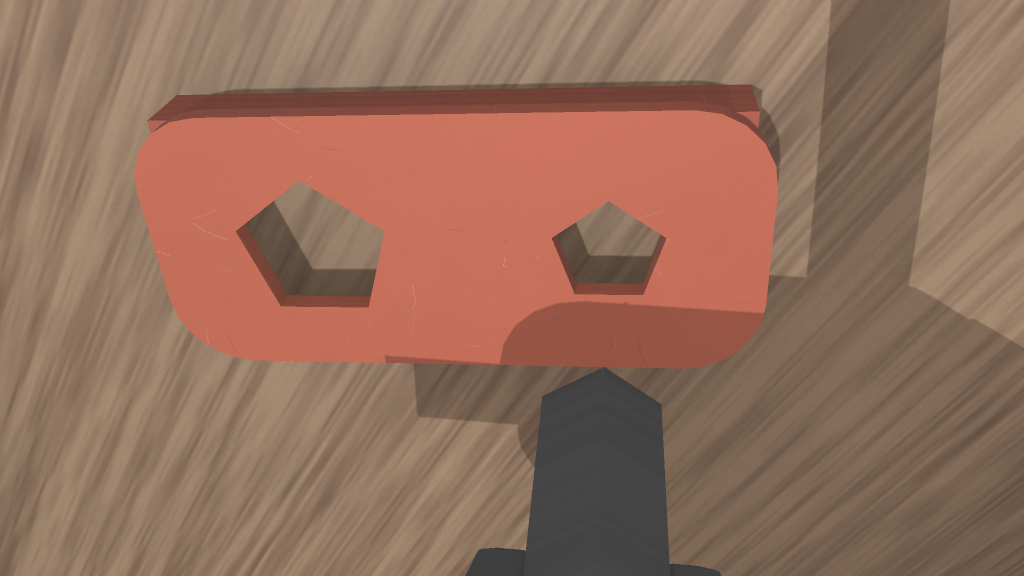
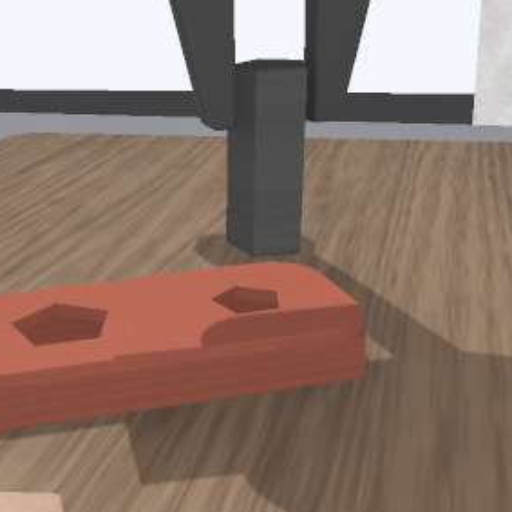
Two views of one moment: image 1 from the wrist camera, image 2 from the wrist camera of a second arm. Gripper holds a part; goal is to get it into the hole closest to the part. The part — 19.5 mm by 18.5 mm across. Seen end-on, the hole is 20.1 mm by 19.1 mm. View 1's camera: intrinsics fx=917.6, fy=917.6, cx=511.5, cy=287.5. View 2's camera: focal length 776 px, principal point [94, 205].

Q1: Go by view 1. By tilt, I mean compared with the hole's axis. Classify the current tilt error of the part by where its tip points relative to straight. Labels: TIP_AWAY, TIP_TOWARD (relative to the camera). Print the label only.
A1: TIP_TOWARD
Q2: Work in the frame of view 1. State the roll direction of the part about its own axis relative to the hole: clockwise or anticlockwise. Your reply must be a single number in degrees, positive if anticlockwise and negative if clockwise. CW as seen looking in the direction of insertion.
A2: -4
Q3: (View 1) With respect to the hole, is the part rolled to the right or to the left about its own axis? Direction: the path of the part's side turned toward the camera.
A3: Right
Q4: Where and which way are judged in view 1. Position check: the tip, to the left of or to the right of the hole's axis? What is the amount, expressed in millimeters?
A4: Left, 0.2 mm
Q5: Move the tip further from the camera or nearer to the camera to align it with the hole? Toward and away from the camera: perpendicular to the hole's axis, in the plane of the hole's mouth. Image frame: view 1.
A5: Nearer
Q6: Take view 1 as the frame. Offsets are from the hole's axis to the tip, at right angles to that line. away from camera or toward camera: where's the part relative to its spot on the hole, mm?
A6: away from camera, 17.2 mm
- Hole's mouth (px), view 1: [608, 254]
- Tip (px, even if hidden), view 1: [600, 411]
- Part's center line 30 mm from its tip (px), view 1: [596, 557]
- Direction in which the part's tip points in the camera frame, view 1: [0.10, -0.57, 0.81]
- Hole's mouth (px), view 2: [247, 299]
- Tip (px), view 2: [266, 244]
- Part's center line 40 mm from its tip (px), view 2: [270, 90]
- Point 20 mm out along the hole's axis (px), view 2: [246, 233]
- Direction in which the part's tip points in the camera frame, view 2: [0.05, 0.95, 0.32]
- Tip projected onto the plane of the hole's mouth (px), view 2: [266, 324]
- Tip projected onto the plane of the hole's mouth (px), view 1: [604, 333]
